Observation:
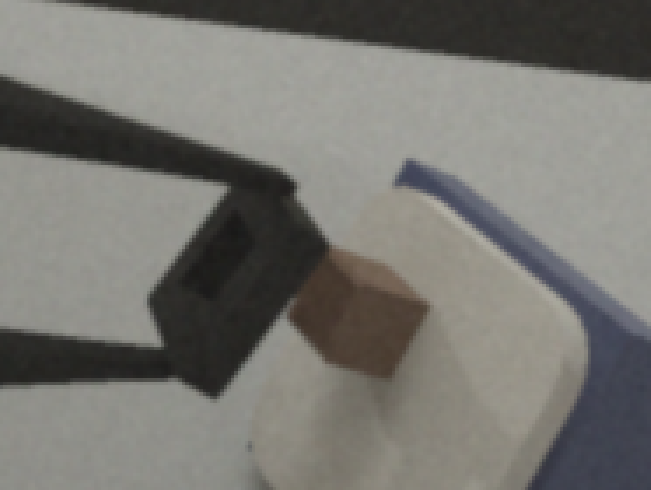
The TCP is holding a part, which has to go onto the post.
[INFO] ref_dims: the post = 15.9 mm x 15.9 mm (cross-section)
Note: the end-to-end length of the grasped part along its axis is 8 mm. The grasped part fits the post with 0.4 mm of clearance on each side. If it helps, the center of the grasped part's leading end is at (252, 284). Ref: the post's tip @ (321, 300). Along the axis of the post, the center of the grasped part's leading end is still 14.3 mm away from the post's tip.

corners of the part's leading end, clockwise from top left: (284, 178), (334, 246), (215, 404), (179, 318)
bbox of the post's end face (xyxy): [286, 249, 359, 353]
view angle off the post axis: 50°
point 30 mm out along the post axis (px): (188, 259)
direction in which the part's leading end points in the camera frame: [0.73, 0.55, 0.41]
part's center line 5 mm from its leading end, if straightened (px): (229, 278)
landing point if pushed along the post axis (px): (313, 303)
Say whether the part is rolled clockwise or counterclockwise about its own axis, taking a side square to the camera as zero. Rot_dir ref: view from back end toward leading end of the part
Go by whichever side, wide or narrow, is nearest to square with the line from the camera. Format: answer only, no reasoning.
clockwise
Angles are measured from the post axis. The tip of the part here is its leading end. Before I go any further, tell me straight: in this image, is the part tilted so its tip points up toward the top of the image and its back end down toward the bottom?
No
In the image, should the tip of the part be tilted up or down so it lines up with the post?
up
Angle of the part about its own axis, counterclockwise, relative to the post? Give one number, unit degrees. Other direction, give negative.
-1
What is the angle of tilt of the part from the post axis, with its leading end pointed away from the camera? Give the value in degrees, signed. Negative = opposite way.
-11
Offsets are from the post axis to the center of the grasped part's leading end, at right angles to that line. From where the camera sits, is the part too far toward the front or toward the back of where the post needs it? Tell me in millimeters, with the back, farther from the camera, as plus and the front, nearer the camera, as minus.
+2.1 mm
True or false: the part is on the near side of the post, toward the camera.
False
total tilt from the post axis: 17°
